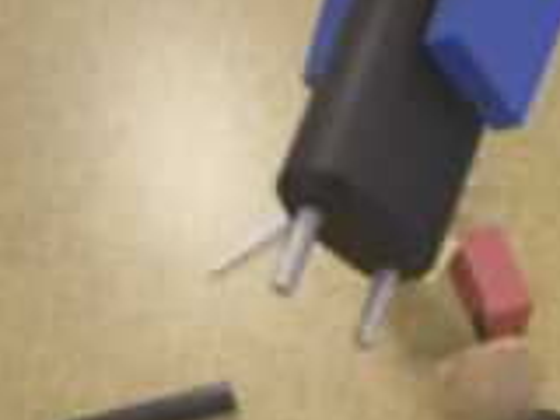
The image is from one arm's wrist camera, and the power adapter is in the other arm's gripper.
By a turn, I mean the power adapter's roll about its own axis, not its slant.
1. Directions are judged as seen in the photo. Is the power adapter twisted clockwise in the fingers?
no
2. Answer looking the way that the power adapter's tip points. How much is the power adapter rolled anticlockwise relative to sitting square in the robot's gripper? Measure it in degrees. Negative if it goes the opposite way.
-13
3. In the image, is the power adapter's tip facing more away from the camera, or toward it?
toward
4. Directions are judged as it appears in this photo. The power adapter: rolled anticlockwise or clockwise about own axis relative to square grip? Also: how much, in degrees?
anticlockwise, 13 degrees
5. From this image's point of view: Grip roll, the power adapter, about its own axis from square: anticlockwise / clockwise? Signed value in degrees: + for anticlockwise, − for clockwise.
13
